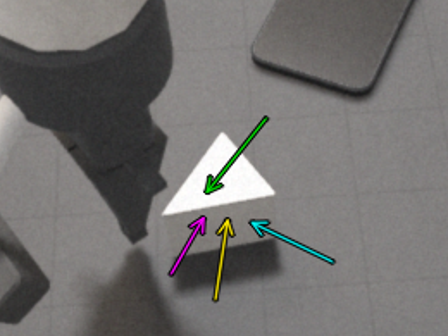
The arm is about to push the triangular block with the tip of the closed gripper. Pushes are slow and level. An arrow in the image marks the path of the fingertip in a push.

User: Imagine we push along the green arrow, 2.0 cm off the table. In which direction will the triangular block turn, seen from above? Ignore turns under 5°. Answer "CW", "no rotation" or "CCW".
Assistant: CCW
